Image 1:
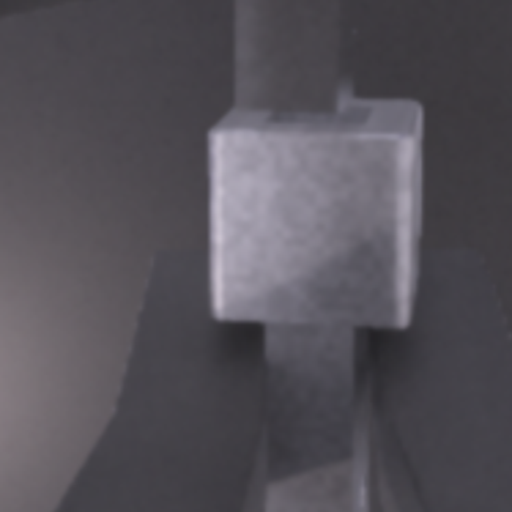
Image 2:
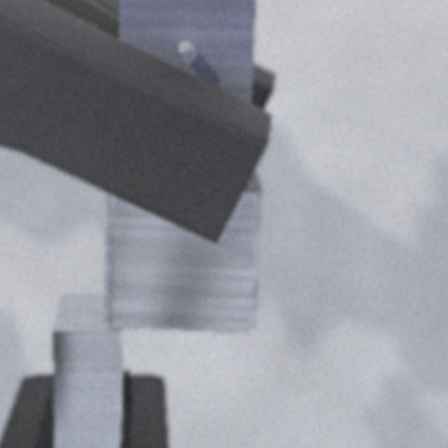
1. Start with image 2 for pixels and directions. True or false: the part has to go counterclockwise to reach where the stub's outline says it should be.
True.

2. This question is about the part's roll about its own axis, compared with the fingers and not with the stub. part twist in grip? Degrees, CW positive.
-10°

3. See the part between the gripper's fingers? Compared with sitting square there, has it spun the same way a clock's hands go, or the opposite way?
It has spun the opposite way to a clock's hands, by 10°.

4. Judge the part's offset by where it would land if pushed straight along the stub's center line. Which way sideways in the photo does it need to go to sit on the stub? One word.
left

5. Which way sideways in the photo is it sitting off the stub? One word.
right

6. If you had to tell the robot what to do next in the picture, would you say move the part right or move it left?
I'd say move it left.
